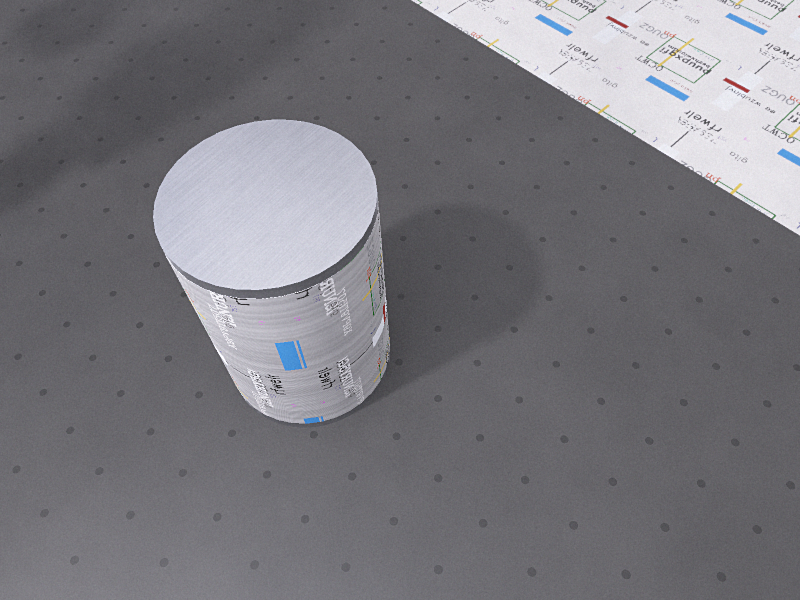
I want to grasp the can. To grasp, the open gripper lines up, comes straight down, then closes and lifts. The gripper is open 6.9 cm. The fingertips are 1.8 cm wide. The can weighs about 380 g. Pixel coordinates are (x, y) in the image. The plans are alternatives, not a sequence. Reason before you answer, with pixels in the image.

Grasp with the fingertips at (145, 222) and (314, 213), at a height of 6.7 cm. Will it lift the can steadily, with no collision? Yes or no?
Way in: a finger hits the can at (303, 123).
Answer: No

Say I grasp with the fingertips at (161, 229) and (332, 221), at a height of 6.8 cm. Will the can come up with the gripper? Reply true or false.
Way in: a finger hits the can at (332, 132).
Answer: false
